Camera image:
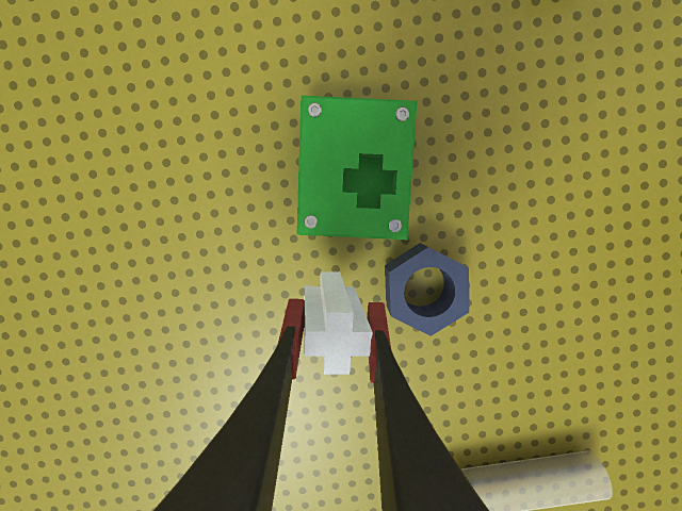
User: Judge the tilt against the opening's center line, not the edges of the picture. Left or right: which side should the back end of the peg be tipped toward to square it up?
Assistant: Left

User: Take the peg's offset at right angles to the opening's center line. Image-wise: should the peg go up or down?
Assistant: Up

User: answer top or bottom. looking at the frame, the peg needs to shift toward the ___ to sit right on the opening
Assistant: top

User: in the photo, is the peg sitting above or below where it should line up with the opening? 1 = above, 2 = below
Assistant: 2

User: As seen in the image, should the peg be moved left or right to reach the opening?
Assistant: Right

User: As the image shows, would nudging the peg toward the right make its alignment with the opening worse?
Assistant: No

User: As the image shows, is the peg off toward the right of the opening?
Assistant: No

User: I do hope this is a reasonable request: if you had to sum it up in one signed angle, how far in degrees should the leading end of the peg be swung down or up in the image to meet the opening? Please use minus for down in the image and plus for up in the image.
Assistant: -6°

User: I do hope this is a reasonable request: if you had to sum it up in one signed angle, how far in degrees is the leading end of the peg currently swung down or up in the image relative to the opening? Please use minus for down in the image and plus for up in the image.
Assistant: +6°

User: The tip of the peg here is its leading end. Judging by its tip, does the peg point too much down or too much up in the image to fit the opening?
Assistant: up
